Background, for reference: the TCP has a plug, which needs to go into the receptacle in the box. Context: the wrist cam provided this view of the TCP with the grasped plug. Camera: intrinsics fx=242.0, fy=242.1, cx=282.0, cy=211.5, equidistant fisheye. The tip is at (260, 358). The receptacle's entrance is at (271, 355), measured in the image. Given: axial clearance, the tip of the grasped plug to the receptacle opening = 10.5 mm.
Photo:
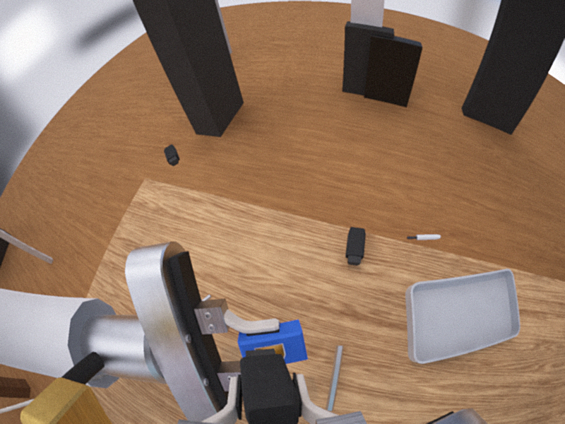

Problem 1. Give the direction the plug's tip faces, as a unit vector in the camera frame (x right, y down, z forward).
[-0.19, 0.00, 0.98]
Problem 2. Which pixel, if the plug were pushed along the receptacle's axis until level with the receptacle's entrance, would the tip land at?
(260, 348)
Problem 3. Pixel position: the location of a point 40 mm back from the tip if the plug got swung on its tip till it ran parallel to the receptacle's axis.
(260, 413)
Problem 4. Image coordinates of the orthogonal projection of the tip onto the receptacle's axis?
(271, 365)
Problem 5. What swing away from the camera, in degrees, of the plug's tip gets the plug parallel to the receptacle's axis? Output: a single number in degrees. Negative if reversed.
-1.1
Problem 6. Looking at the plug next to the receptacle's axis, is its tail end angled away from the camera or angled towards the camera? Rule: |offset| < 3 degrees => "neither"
neither
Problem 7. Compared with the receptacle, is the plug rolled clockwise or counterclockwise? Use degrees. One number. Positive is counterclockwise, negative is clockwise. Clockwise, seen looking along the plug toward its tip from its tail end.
-9.9
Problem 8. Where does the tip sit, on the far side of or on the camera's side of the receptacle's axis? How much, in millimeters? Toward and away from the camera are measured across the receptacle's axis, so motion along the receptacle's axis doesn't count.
camera's side, 5.2 mm
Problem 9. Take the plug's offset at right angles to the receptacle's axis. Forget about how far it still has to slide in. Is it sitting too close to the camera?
Yes
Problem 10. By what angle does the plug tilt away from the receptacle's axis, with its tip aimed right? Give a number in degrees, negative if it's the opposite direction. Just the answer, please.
-6.6
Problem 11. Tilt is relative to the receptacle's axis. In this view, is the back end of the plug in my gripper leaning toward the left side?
No
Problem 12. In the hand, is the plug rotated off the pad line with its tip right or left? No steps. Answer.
left
